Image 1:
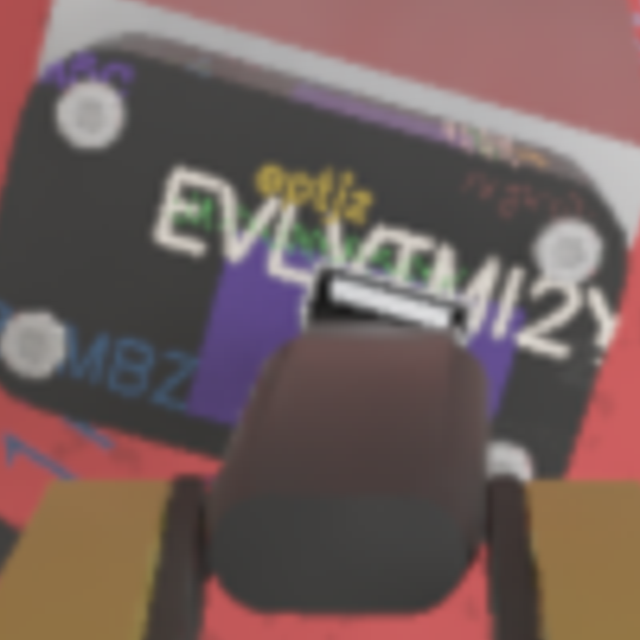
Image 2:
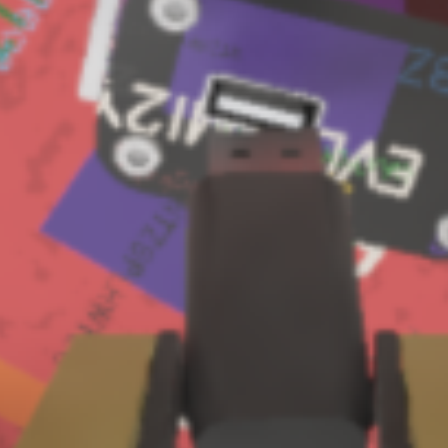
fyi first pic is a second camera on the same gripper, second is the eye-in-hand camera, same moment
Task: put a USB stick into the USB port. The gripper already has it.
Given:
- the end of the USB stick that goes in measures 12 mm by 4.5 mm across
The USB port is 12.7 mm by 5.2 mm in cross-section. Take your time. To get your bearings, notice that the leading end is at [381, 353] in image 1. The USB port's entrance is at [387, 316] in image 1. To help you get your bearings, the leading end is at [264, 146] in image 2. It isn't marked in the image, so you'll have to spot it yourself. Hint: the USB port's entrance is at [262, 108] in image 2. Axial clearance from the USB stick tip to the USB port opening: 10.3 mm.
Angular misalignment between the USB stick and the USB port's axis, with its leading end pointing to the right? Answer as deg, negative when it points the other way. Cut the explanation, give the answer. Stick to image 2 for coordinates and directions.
-1.9
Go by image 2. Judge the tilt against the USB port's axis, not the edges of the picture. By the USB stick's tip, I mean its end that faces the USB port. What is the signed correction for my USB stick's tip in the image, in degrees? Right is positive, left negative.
1.9°
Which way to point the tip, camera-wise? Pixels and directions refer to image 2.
Toward the camera.
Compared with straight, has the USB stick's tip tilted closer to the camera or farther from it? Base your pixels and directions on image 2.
Farther from the camera.
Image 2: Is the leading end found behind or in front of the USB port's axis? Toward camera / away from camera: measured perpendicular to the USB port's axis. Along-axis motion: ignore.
In front
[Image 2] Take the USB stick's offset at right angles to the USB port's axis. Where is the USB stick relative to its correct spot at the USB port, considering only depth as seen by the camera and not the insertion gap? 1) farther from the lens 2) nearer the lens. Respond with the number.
2
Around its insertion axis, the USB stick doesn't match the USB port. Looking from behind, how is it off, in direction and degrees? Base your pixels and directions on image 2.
Counter-clockwise by 15.8°
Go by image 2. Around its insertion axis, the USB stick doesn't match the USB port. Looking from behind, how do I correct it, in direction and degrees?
Clockwise by 15.8°
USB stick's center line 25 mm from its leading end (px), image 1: [363, 434]
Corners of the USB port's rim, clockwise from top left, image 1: [319, 262], [472, 306], [454, 368], [302, 325]
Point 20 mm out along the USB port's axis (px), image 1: [384, 362]
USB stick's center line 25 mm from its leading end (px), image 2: [271, 272]
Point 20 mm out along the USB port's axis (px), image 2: [260, 204]
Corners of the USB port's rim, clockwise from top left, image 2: [212, 75], [322, 102], [309, 141], [201, 115]
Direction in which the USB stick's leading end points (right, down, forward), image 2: [-0.05, -0.60, 0.80]
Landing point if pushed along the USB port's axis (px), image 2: [264, 100]
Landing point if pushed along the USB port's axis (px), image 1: [383, 329]
